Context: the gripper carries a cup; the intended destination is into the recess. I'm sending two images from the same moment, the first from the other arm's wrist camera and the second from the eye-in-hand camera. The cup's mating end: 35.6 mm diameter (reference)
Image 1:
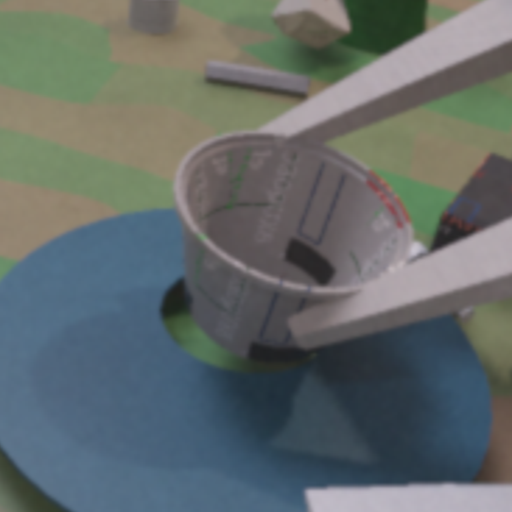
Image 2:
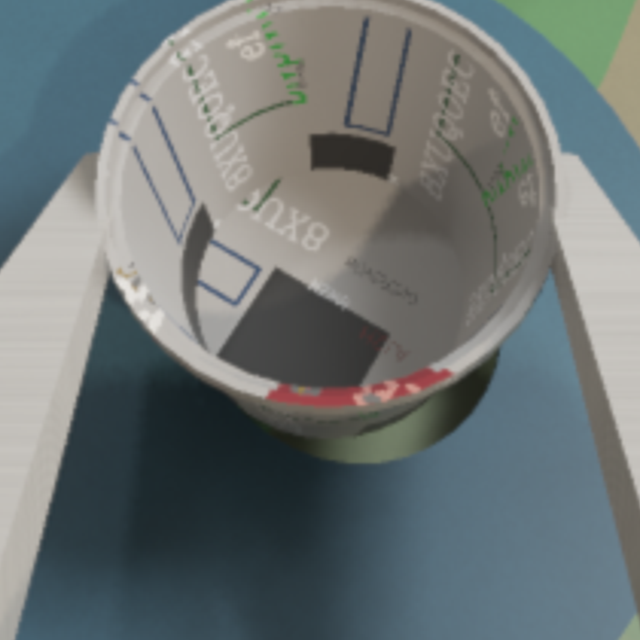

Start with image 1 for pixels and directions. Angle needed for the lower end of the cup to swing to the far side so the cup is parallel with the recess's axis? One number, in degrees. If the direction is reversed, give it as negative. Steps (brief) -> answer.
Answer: Lower end at (260, 304)
30 mm back along its center line: (295, 206)
If it were straight, that would be at (283, 194)
The difference has a component of 8.0 px to the near side
At about 2.39 px/mm, that's 8.0 / 2.39 = 3.3 mm
Its tail end leans asin(3.3 / 30) = 6° that way, so its lower end points to the far side
=> -6
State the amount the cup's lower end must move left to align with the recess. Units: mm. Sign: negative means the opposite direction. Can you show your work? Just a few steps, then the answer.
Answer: Lower end at (260, 304), recess at (244, 315)
Gap along the axis ≈ 6.3 mm
Pushed straight in, it lands at (256, 325)
Its miss has a component of 13.9 px right
Scale that way ≈ 4.23 px/mm
Offset = 13.9 / 4.23 = 3.3 mm
=> 3.3
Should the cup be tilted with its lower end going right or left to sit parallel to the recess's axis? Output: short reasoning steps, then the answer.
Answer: Lower end at (260, 304)
30 mm back along its center line: (295, 206)
If it were straight, that would be at (283, 194)
The difference has a component of 13.9 px right
At about 4.75 px/mm, that's 13.9 / 4.75 = 2.9 mm
Its tail end leans asin(2.9 / 30) = 6° that way, so its lower end points left
=> Right
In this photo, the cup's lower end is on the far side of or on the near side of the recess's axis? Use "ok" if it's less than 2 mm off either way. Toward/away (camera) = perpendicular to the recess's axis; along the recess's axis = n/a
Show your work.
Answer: Image 1: lower end at (260, 304), recess at (244, 315)
Image 2: lower end at (330, 292), recess at (351, 303)
Let g be the gap along the axis, d the offset away from image 1's camera, and s the offset to the right in image 1
s ≈ 3.3 mm
In image 1 it looks 3.3 mm out along the axis: 0.79 g + 0.62 d - 0.01 s = 3.3
In image 2 it looks -2.9 mm across the axis (right is positive): 0.99 d - 0.13 s = -2.9
Solving: g = 6.2 mm, d = -2.5 mm
=> Near side
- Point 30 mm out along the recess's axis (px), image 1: (264, 210)
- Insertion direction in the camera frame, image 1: [-0.10, 0.75, 0.65]
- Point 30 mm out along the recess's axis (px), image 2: (390, 180)
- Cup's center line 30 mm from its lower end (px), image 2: (330, 171)
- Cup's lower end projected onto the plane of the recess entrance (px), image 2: (323, 316)
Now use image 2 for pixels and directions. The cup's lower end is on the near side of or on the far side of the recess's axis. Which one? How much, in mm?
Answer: Near side, 2.9 mm
